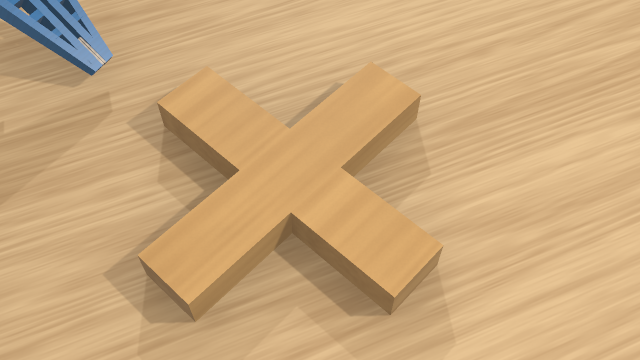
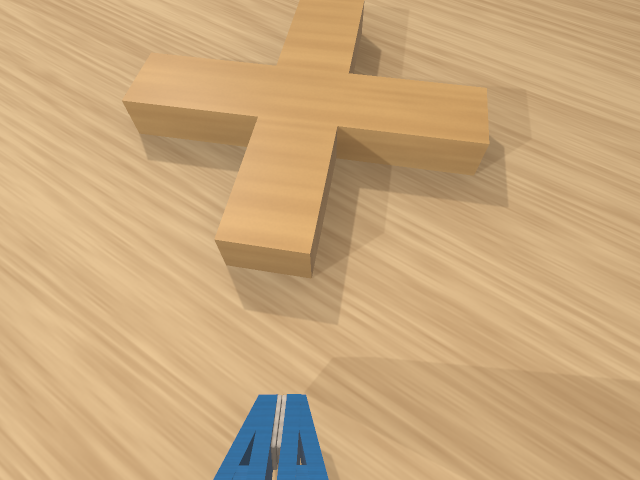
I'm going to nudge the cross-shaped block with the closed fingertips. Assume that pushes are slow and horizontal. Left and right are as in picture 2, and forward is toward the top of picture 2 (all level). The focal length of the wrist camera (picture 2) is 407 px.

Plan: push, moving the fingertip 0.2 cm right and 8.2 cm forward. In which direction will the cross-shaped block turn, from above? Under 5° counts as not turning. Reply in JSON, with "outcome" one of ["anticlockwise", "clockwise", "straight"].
{"outcome": "straight"}
